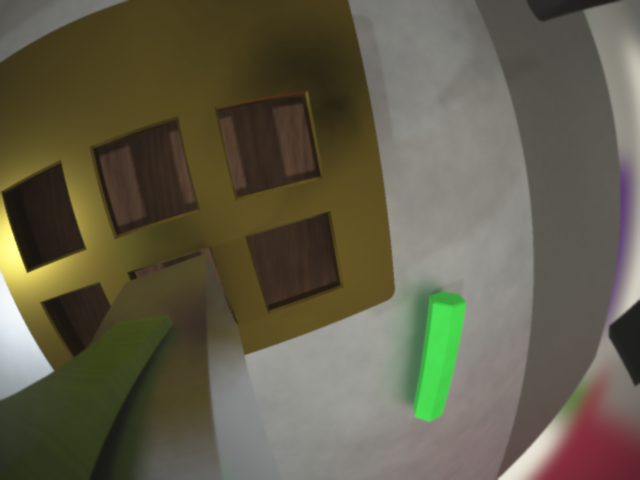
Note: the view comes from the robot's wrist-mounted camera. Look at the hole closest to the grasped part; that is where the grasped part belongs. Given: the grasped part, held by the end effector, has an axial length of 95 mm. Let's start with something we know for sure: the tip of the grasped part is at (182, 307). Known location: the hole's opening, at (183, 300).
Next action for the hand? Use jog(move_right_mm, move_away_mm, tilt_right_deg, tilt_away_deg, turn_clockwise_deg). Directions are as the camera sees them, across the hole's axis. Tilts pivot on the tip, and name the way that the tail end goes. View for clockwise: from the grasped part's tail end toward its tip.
jog(-0.1, 0.0, 0, 0, 2)
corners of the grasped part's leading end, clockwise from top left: (125, 282), (206, 253), (238, 328), (164, 353)
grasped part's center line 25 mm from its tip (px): (178, 342)
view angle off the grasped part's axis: 28°
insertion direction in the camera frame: [-0.36, -0.25, 0.90]
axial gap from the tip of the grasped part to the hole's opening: 6.8 mm
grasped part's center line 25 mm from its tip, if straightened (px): (178, 342)
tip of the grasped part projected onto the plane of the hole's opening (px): (183, 300)
